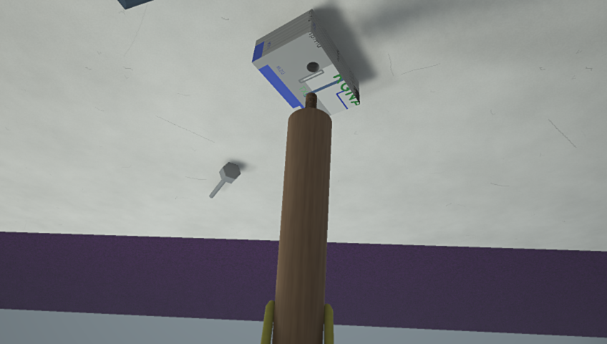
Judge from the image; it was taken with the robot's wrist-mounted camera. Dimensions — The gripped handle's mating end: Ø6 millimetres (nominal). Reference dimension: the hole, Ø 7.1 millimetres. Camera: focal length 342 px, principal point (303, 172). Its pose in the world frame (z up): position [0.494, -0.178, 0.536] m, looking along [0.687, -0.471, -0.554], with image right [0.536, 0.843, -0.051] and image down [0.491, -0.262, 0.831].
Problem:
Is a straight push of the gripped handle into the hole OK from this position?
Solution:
Yes. It's lined up and straight, so push it straight in.
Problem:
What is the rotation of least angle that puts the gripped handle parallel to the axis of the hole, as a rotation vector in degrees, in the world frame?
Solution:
[0, 0, 0]
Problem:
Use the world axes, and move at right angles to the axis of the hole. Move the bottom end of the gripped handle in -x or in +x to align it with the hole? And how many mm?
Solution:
-x, 0.3 mm
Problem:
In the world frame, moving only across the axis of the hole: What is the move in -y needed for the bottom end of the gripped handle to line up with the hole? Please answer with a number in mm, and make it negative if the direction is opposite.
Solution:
-0.2
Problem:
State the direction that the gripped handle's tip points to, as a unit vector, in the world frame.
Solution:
[0.00, 0.00, -1.00]
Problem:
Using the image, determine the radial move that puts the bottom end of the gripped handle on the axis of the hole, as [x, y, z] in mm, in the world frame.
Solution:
[-0.3, 0.2, 0.0]
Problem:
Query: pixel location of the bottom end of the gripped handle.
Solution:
(311, 96)
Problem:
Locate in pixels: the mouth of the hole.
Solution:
(313, 67)
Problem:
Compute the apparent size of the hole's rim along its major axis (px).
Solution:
13 px
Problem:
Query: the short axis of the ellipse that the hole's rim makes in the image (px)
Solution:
10 px
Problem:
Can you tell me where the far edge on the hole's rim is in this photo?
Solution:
(312, 72)
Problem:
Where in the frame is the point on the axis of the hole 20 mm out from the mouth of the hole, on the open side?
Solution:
(311, 92)
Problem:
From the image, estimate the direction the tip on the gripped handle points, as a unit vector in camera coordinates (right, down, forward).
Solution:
[0.05, -0.83, 0.55]
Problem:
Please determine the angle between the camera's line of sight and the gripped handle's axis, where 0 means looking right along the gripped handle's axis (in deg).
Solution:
44°
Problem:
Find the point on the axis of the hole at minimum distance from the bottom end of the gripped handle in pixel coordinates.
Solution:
(311, 95)
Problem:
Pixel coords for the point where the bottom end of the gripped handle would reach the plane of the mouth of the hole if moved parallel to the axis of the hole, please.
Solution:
(313, 67)
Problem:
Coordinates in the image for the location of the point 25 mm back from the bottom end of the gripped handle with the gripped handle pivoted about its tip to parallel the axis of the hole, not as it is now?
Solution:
(309, 133)
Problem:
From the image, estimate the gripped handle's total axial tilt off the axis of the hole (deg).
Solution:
0°
